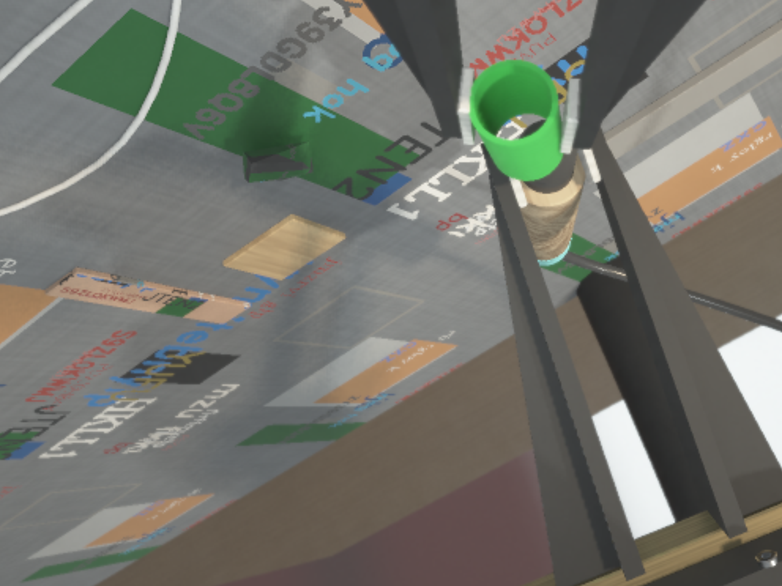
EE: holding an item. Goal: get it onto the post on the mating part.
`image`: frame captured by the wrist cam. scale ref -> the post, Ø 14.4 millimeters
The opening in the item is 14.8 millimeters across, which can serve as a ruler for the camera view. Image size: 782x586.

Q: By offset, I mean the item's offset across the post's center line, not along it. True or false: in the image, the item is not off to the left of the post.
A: False
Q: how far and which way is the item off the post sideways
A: 5 mm left
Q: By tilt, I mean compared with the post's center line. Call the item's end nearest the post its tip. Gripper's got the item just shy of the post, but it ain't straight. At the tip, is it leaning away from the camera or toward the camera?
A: Away
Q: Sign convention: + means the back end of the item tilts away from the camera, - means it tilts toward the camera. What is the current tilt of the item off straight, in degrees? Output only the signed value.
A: -2
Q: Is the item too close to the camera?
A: Yes.
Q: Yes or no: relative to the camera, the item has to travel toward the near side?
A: No
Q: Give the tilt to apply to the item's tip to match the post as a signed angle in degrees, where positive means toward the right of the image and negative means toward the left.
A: -5°
